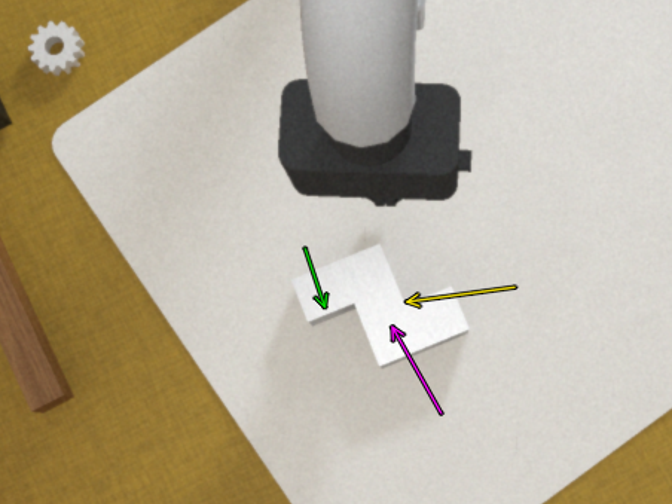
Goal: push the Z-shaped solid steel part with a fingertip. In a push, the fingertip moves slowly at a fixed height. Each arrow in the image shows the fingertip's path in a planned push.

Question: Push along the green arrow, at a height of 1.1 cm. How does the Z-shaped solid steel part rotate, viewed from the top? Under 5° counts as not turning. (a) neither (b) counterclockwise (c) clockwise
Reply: b
